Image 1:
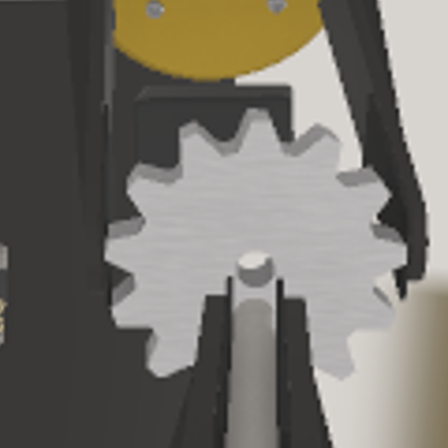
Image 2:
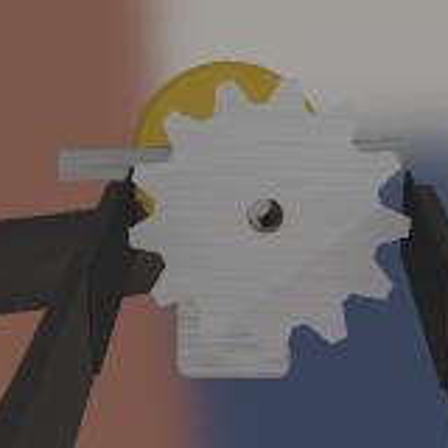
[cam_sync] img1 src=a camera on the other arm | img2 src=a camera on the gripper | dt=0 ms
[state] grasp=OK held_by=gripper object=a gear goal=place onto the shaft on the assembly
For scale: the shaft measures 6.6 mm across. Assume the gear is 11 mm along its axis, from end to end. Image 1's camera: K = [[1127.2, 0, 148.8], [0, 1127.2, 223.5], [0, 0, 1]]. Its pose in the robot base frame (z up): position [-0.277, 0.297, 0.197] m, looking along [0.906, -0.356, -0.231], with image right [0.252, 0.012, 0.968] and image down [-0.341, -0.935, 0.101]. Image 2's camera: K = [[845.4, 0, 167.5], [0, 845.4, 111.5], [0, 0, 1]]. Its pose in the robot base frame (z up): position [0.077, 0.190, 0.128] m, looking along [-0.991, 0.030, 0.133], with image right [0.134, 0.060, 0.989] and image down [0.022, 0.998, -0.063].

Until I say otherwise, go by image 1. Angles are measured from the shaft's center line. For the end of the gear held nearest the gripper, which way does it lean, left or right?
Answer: left
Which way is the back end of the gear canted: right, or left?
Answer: It's canted left.
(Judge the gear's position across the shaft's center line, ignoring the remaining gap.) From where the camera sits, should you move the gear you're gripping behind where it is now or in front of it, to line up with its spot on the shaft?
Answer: In front
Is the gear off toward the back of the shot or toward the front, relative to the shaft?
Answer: Toward the back
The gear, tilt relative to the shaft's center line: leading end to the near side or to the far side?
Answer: Near side
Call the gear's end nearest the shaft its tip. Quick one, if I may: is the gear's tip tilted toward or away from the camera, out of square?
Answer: Toward
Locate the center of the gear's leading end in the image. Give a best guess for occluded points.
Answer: (255, 269)
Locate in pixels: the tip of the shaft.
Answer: (254, 316)
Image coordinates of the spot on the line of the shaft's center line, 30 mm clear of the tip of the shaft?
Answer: (255, 247)
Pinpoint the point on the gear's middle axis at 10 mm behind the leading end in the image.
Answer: (251, 252)
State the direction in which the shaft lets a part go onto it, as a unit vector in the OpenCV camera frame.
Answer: [-0.10, 0.35, -0.93]
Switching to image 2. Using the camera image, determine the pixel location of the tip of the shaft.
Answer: (256, 203)
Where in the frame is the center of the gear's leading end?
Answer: (265, 211)
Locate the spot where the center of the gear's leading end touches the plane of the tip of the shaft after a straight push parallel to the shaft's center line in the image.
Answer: (256, 197)
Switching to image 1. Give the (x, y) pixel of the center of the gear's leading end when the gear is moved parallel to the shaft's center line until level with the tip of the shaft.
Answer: (254, 324)
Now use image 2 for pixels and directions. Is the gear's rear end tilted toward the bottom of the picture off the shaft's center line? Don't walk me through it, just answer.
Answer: No
